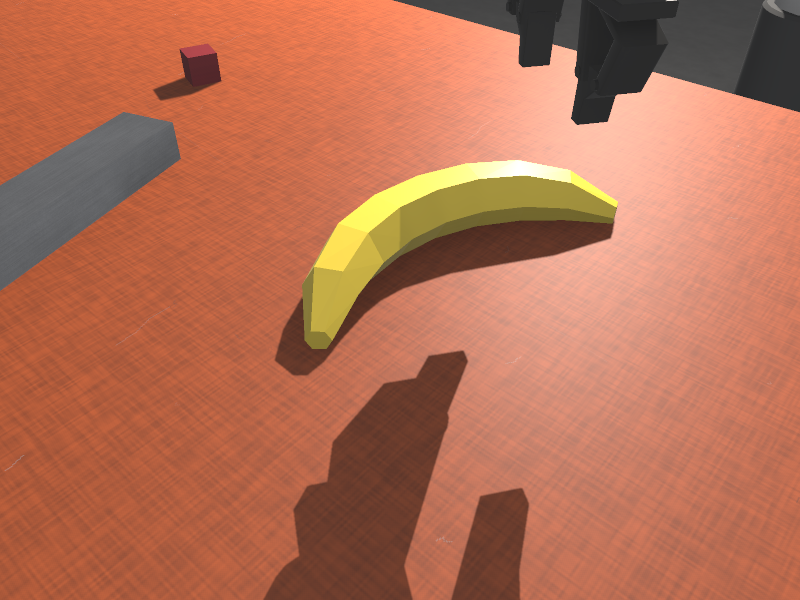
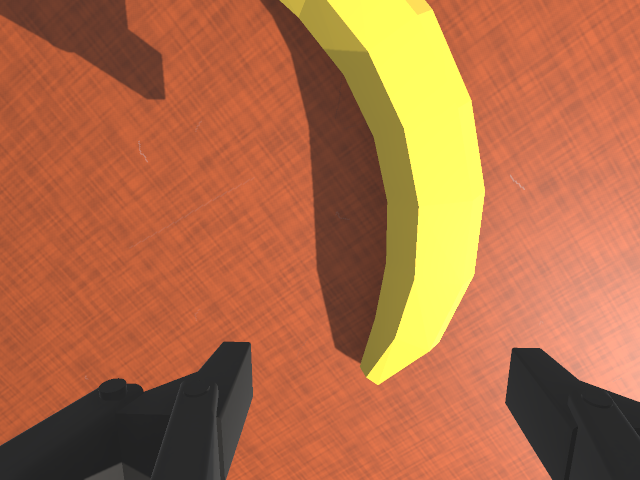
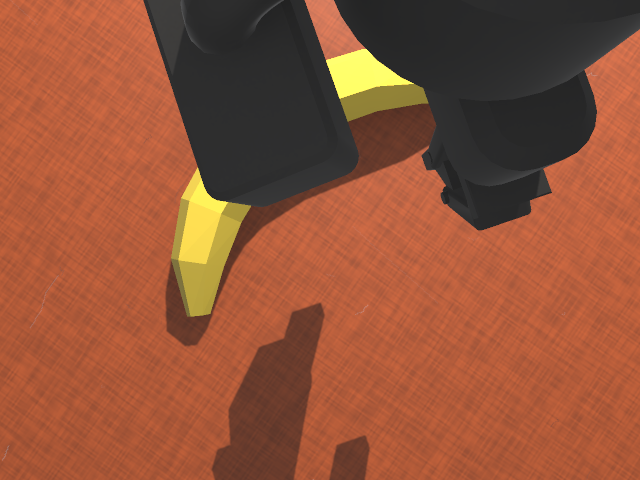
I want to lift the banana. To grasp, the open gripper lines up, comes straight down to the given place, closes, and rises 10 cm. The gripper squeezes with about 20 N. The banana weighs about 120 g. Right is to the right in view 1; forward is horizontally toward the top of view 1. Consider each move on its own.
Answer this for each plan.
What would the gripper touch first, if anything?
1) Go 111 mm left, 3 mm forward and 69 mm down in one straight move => The banana
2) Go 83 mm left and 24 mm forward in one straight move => Nothing
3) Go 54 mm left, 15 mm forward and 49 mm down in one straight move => Nothing
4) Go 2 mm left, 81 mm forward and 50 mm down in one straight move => Nothing
